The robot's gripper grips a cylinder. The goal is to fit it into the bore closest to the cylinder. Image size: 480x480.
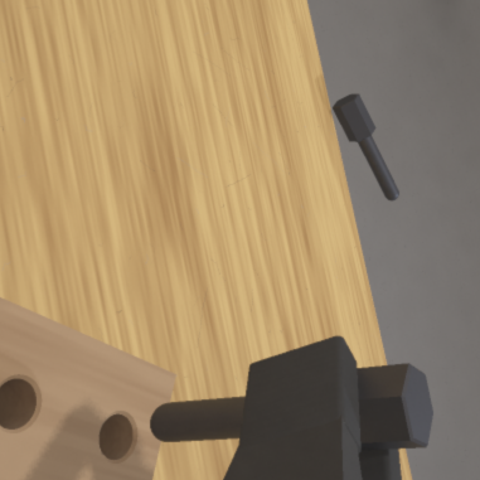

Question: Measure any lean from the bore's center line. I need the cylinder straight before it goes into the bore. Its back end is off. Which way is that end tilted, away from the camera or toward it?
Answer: Away from the camera.
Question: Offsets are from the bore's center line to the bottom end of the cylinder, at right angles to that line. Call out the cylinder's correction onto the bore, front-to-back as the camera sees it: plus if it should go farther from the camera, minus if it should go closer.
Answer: +2.6 mm
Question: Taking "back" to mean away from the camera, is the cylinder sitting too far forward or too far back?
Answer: too far forward
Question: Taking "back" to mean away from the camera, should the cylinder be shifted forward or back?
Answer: back
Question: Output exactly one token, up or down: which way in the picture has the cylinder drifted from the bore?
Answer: up
